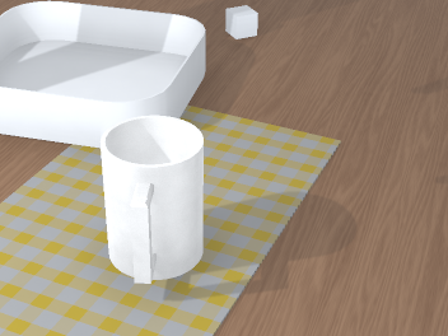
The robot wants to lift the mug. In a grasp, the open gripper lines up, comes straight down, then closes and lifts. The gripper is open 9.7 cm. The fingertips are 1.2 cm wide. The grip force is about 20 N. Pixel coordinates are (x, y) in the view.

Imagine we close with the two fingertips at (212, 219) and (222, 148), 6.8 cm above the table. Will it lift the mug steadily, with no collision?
No.
